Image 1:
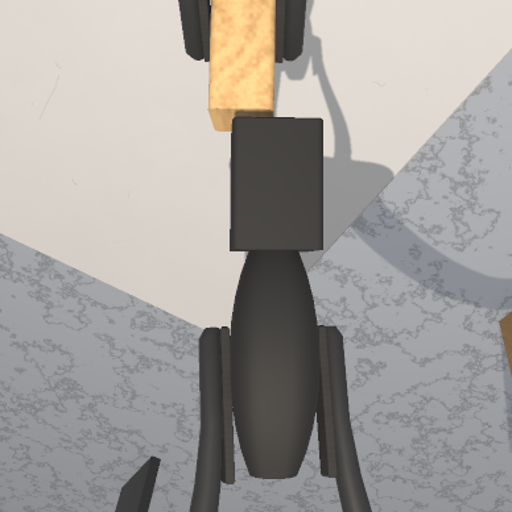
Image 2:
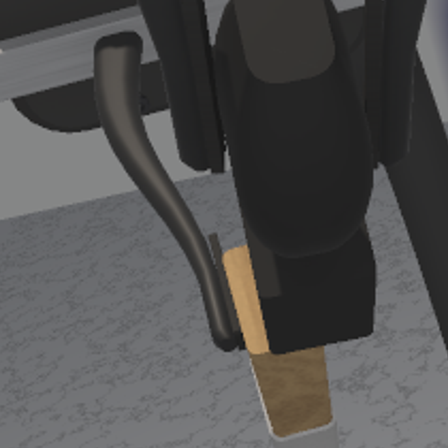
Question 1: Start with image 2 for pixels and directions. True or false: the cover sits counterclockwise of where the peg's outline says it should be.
False.

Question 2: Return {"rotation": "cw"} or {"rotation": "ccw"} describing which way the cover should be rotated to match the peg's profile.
{"rotation": "ccw"}

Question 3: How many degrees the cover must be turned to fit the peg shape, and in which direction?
3.8° counterclockwise

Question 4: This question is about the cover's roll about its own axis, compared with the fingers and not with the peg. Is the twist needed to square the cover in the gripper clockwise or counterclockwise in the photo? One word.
clockwise

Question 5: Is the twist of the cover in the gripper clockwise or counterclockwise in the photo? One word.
counterclockwise

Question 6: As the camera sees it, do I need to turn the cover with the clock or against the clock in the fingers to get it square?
with

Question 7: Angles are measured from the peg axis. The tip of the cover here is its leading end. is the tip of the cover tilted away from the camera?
yes

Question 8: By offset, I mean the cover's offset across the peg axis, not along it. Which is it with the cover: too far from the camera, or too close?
Too far from the camera, 0.6 mm.

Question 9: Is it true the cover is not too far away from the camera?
No

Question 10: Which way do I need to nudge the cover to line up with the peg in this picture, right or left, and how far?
Left, 6.3 mm

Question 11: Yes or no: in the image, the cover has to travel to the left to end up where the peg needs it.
Yes

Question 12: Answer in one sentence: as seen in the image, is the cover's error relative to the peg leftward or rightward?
Its error is rightward.
